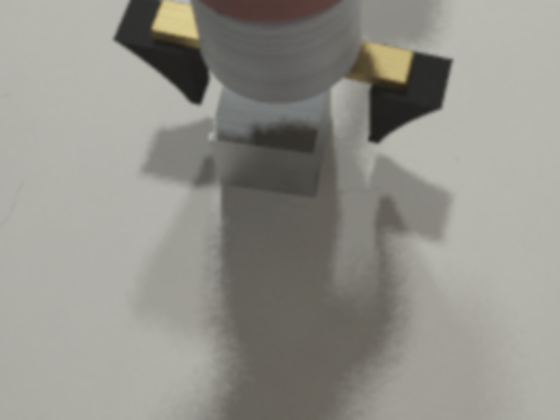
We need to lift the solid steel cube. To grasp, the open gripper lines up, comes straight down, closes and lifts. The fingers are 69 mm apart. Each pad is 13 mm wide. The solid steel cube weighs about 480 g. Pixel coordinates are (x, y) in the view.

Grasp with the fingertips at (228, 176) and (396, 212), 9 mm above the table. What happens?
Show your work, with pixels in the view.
Way in: a finger hits the solid steel cube at (220, 141).
Answer: A finger hits the solid steel cube on the way in.
